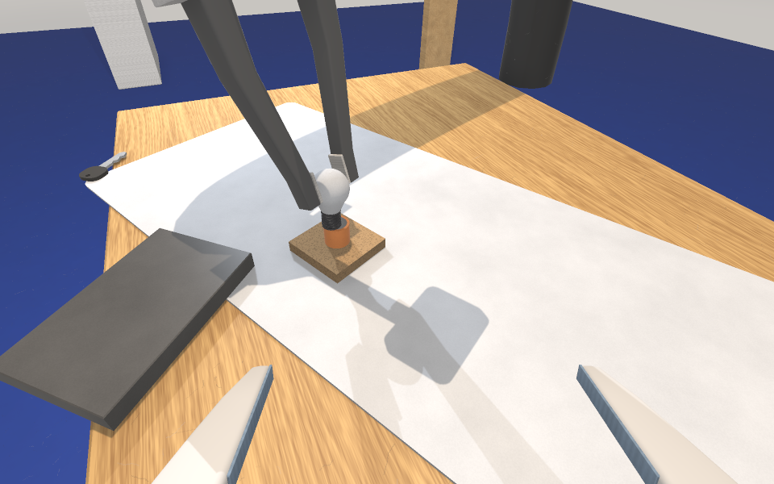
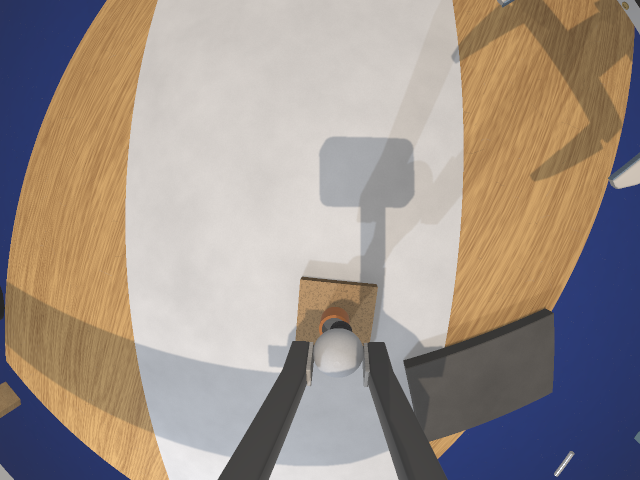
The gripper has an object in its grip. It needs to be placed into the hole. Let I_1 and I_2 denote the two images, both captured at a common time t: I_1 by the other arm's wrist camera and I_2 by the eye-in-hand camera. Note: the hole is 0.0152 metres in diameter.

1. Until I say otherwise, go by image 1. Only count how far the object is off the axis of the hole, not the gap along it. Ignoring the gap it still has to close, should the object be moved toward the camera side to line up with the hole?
No
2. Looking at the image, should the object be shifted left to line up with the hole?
No
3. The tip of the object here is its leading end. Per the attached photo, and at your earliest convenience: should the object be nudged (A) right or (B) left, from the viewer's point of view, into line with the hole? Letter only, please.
A
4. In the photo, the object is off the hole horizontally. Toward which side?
The left side
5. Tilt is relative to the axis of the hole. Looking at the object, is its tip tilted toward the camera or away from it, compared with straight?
toward
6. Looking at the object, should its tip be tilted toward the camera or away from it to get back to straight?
away
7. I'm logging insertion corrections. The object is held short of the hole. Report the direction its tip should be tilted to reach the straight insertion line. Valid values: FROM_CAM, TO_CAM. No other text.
FROM_CAM
